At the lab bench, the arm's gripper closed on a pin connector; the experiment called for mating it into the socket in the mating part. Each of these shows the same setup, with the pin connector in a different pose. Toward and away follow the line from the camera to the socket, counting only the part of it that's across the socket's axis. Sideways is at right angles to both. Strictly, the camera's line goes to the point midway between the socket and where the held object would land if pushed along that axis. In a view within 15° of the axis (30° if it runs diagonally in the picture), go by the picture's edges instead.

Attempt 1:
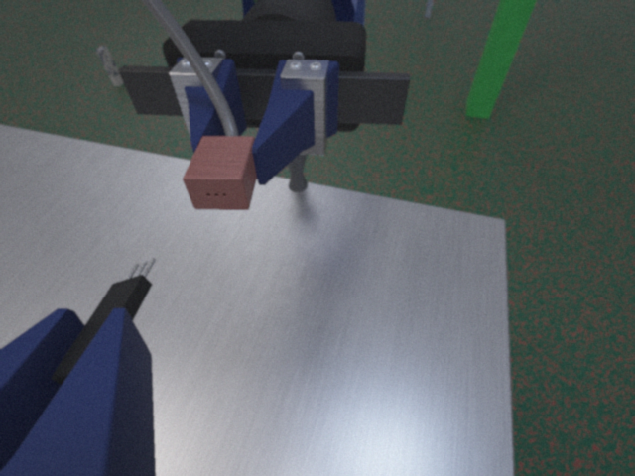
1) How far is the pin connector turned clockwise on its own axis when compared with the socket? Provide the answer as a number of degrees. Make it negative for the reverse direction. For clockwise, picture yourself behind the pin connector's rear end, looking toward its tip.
-20

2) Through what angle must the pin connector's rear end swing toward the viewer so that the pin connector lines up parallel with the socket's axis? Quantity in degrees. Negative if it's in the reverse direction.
-9

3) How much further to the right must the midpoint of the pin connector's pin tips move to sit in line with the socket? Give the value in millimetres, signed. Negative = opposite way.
10.4

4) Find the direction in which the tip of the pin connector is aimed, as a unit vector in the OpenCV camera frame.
[0.00, -0.62, 0.78]

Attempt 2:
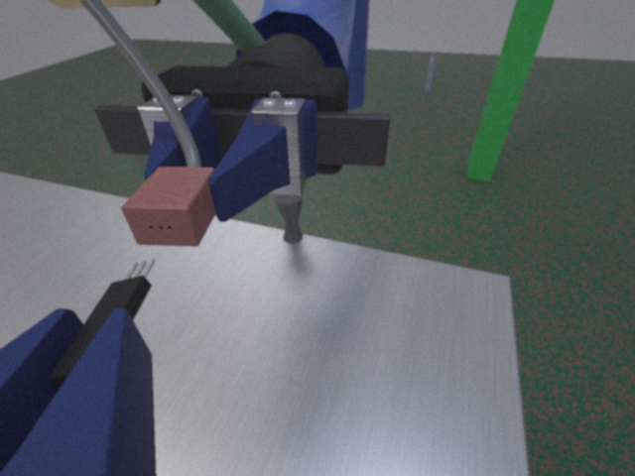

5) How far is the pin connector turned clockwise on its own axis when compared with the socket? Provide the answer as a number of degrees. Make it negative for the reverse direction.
-16

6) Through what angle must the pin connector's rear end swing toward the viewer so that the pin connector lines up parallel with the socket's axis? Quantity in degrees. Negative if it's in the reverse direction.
-2

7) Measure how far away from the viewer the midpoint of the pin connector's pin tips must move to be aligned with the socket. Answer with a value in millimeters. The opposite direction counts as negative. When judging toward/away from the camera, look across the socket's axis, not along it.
-1.8

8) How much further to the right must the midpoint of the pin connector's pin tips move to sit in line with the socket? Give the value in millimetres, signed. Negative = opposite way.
-1.6

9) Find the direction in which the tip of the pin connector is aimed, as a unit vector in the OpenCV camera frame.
[0.00, -0.62, 0.78]

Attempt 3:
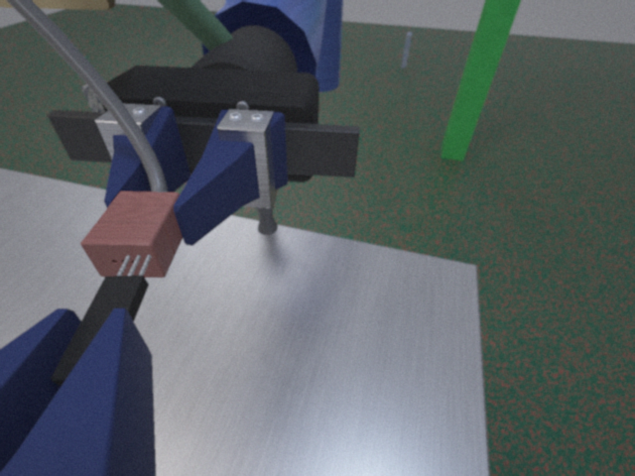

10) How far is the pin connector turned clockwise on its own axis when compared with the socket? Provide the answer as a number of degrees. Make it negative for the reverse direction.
-2

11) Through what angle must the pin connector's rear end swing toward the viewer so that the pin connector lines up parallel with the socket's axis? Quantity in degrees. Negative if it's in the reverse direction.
1

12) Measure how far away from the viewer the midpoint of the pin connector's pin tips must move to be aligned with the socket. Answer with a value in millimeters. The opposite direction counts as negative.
9.3

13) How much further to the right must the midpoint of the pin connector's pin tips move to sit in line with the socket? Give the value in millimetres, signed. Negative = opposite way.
-2.4

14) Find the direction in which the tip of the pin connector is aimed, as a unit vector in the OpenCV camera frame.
[-0.03, -0.71, 0.71]

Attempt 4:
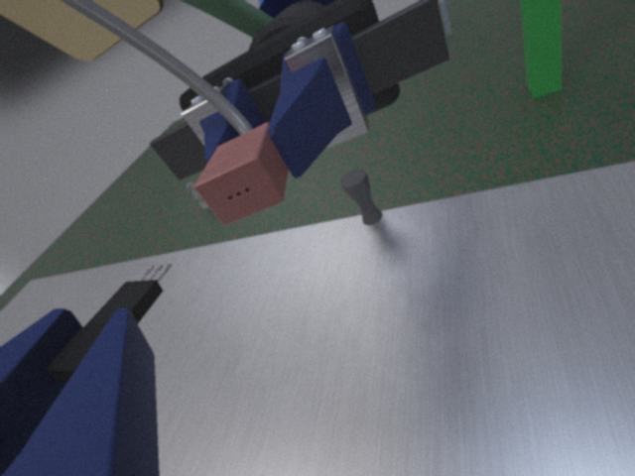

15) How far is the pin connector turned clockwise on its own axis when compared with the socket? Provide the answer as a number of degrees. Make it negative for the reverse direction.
13

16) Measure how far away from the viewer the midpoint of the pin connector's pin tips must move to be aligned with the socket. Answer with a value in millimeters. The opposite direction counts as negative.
-23.4

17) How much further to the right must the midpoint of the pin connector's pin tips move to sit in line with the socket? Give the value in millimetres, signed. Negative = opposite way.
9.3

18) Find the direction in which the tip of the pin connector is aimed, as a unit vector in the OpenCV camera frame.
[0.16, -0.57, 0.81]

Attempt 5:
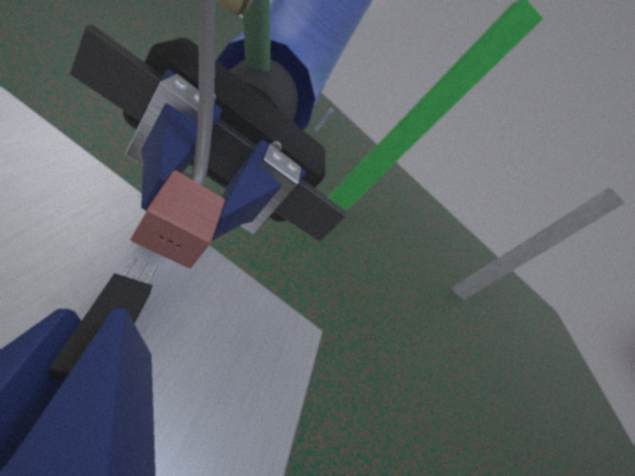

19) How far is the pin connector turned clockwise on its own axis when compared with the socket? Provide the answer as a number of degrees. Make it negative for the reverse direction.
-12

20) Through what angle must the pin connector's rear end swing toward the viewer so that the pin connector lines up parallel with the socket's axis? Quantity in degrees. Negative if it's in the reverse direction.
2

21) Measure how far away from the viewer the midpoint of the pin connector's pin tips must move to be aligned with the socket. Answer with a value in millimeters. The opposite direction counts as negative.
0.3

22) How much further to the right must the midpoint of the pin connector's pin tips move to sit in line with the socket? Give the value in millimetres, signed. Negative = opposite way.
3.1

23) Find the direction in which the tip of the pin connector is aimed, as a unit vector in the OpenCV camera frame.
[0.00, -0.62, 0.78]

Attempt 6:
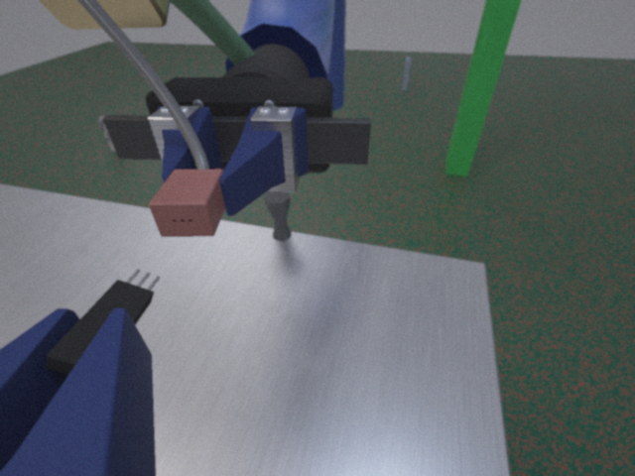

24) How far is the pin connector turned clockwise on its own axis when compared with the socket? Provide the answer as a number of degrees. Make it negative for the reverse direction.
25

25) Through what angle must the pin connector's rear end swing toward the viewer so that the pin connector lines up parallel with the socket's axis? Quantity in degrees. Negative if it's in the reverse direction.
-10

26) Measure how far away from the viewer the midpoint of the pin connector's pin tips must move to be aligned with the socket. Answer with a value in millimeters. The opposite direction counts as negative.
1.3

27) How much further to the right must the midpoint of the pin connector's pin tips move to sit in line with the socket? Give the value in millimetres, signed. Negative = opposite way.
1.1

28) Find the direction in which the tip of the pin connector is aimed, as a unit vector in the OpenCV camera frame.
[-0.01, -0.45, 0.89]

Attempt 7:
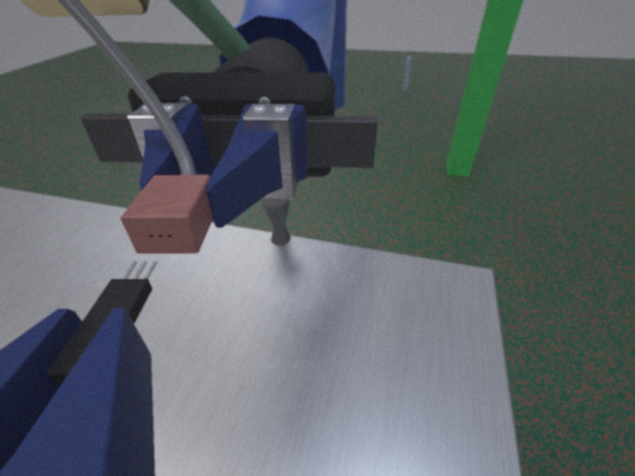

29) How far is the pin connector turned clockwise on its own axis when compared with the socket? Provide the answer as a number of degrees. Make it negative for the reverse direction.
0

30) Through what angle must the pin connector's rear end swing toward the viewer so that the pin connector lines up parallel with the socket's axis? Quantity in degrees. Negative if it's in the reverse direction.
0

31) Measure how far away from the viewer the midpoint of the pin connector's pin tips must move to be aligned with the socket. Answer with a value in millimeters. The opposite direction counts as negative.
0.0

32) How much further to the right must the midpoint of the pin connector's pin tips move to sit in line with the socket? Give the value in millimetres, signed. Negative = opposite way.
0.0

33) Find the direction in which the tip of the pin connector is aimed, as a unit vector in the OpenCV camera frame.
[0.00, -0.62, 0.78]

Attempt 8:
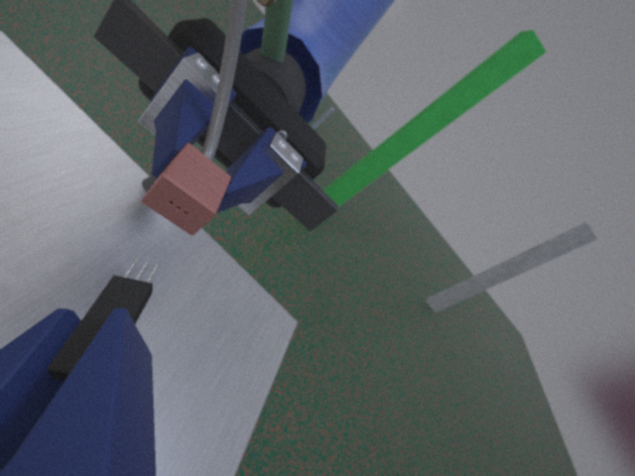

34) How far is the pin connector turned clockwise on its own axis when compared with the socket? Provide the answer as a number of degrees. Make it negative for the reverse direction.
-29

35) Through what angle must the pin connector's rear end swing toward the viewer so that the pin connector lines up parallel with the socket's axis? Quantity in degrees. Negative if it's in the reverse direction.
0

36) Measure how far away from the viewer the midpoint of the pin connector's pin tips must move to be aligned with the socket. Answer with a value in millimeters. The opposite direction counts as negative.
-1.7

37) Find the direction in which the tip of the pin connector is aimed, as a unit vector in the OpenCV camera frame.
[0.01, -0.61, 0.79]
